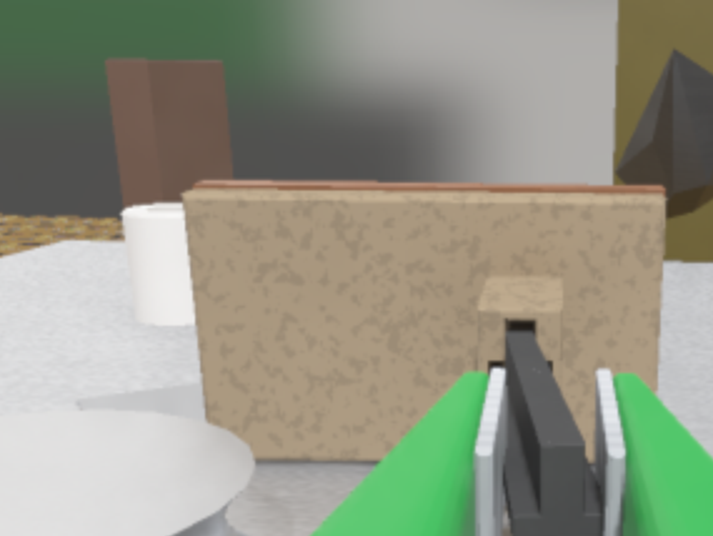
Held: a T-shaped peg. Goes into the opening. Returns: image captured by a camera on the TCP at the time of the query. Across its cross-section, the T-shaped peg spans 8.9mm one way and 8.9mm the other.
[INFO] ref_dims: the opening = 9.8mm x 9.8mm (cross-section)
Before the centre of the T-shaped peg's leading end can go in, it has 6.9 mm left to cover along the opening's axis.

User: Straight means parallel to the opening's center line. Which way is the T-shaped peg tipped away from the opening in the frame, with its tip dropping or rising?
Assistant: dropping
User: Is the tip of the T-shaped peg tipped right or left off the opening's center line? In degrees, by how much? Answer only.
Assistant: 5° left
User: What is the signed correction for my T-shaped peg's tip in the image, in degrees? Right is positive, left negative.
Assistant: 5°
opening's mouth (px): [520, 350]
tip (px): [518, 362]
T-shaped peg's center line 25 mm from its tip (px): [531, 400]
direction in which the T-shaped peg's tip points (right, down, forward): [-0.10, -0.27, 0.96]
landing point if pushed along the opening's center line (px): [520, 350]
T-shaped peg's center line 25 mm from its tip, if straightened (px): [512, 415]
